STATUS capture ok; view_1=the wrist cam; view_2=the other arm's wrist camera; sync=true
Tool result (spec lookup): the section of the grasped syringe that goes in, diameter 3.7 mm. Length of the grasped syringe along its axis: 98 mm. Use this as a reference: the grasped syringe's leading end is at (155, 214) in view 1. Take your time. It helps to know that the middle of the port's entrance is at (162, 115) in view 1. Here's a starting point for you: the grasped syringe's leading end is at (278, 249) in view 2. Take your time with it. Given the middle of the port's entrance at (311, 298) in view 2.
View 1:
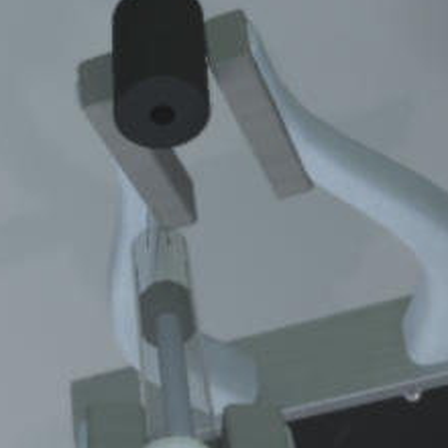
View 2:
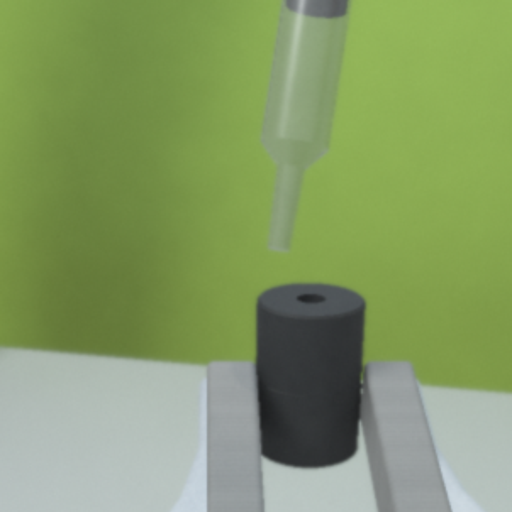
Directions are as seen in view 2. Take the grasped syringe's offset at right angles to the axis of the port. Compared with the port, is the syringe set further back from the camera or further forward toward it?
Further forward
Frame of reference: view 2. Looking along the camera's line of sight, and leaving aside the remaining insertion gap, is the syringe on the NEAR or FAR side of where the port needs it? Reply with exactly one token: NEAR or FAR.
NEAR
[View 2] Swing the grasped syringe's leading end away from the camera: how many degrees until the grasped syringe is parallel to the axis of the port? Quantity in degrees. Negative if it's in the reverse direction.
+21
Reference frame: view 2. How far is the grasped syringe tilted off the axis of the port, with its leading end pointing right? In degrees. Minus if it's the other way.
-7
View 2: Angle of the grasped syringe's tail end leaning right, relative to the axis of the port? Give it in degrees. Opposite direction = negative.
+7
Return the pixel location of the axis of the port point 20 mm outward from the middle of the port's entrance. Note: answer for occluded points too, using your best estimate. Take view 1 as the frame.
(166, 203)
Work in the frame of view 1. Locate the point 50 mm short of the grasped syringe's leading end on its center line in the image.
(172, 364)
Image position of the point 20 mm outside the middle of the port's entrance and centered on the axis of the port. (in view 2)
(315, 163)
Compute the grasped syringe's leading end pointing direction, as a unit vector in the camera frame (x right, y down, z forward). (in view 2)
[-0.15, 0.99, 0.04]
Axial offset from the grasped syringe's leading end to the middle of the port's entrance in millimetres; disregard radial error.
10.6 mm
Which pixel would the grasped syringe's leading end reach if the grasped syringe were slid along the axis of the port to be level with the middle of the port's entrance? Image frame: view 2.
(276, 323)
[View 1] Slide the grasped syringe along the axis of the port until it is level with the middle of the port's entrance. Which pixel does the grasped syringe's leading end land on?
(153, 169)
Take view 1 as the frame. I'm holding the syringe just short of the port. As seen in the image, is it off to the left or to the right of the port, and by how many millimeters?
To the left, 1.8 mm
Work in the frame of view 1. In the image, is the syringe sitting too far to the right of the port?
No
